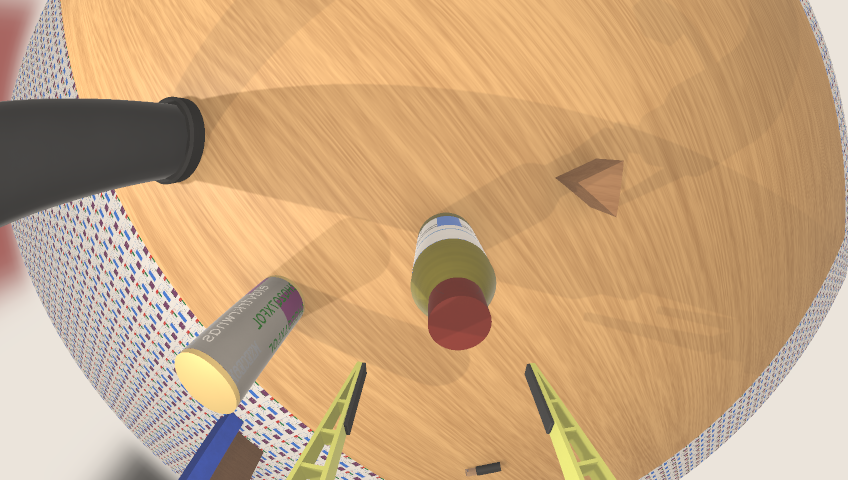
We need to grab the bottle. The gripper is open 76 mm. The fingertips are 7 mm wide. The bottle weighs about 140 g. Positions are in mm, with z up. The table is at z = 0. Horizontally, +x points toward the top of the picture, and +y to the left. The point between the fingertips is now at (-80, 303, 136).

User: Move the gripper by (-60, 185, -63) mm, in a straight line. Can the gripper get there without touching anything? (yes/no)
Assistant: no

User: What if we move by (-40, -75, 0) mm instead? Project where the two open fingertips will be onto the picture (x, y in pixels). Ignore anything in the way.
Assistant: (511, 420) and (625, 402)

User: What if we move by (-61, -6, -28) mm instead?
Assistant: (391, 410) and (506, 410)

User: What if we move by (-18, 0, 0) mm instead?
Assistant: (369, 393) and (519, 394)

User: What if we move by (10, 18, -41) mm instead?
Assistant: (347, 308) and (478, 312)
